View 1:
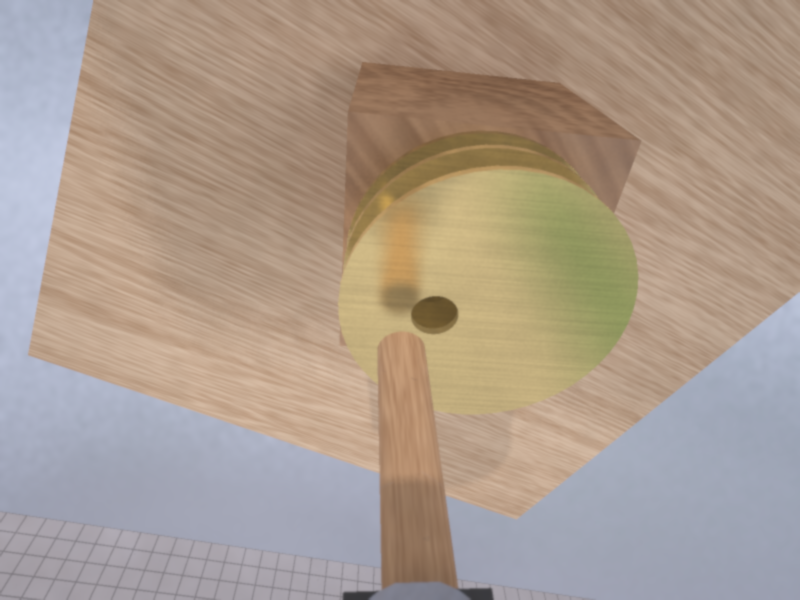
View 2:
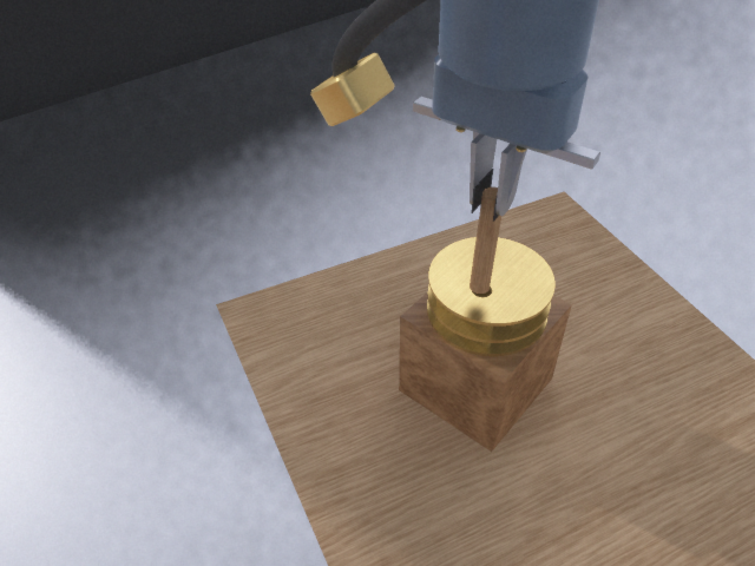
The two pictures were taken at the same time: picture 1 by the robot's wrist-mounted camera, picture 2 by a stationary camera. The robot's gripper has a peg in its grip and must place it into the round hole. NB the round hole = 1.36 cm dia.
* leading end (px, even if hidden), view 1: (400, 347)
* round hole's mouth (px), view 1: (434, 315)
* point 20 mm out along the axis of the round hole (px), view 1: (440, 363)
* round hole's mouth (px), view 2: (481, 290)
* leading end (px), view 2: (479, 288)
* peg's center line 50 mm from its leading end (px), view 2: (488, 225)
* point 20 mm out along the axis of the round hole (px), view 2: (484, 267)
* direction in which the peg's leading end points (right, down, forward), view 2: [-0.02, 0.74, 0.68]
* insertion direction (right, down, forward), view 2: [0.01, 0.72, 0.69]
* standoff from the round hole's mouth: 11.0 mm
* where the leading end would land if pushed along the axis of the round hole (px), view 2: (477, 300)
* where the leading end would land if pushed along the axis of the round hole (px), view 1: (400, 322)
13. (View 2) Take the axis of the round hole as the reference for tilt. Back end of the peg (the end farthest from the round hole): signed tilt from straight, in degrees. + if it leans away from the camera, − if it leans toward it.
2°
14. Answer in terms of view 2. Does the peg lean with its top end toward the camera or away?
away
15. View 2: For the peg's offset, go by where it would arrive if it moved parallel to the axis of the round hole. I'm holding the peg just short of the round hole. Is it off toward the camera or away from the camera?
It's off toward the camera.
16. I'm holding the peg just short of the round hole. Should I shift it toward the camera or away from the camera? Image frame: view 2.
I should shift it away from the camera.
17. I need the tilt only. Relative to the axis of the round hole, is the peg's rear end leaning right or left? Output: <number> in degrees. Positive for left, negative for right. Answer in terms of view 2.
-1
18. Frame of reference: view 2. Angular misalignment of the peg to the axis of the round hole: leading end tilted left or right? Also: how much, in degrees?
left, 1°
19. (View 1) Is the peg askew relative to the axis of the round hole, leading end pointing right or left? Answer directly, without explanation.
left
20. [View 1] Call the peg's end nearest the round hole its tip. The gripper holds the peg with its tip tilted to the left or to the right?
The tip is tilted to the left.
